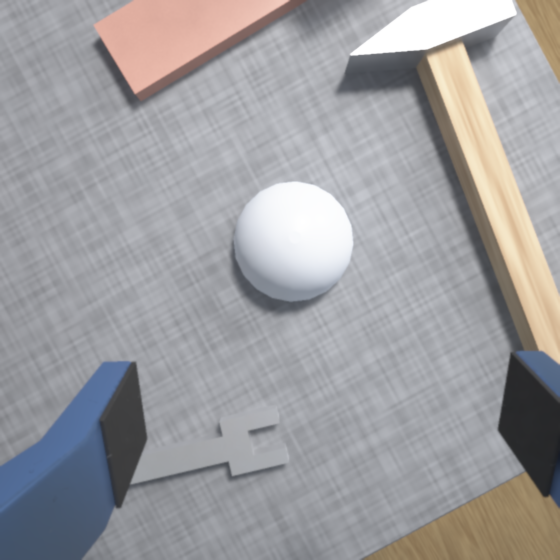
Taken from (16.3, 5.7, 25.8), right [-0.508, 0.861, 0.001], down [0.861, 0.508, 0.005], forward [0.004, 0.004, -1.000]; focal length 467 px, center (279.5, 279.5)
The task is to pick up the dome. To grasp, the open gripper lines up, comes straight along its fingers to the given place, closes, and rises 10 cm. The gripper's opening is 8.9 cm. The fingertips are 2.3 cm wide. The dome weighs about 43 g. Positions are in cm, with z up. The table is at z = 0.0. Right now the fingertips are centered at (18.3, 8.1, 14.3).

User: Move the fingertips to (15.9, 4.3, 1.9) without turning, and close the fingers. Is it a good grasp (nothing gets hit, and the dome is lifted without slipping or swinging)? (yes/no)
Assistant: no
